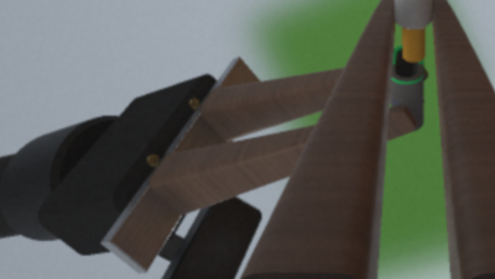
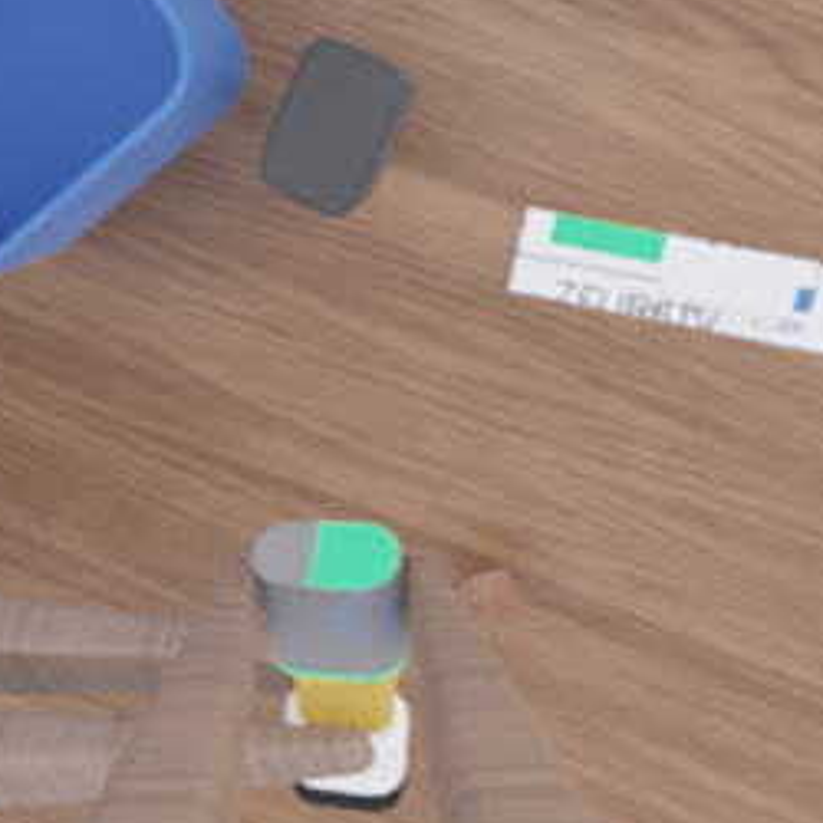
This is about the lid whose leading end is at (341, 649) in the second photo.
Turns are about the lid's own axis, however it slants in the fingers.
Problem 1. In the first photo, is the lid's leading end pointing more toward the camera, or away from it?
Toward
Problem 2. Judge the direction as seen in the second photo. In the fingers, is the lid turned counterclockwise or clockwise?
Clockwise
